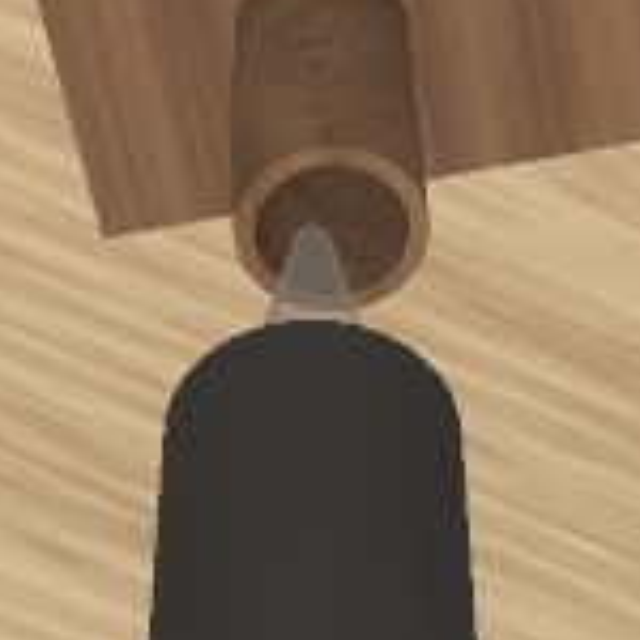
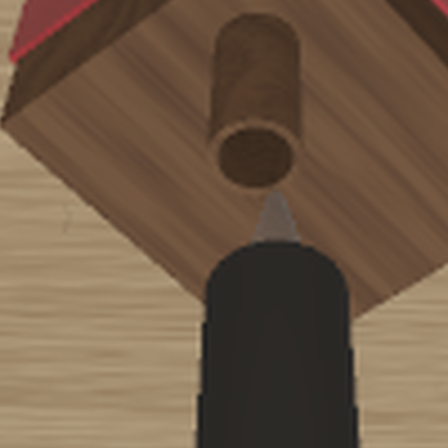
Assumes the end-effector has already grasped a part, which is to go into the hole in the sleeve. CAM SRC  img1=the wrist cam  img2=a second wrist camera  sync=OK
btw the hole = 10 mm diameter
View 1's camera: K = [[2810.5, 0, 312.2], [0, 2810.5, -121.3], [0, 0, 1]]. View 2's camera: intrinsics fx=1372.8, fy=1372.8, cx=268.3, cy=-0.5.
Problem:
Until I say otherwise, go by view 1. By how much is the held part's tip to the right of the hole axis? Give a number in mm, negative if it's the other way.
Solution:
-1.2
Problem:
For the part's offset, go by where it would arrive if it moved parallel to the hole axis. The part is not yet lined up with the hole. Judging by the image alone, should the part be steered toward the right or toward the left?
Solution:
Toward the right
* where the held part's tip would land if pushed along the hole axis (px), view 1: (310,190)
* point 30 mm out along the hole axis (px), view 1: (349,539)
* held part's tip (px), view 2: (275,196)
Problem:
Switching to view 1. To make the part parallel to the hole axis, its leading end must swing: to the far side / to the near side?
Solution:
far side
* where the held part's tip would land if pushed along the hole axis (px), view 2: (275,171)
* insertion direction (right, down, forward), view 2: [0.00, -0.52, 0.86]
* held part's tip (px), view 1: (312,236)
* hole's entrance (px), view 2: (255,158)
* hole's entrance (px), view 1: (331,231)
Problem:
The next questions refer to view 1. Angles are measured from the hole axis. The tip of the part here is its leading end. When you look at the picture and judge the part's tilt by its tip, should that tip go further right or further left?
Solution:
The tip should go further left.
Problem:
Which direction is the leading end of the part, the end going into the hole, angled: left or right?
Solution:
right
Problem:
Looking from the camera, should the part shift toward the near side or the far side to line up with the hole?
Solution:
Far side
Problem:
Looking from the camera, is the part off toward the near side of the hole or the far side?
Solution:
Near side
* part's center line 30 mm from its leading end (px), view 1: (312,575)
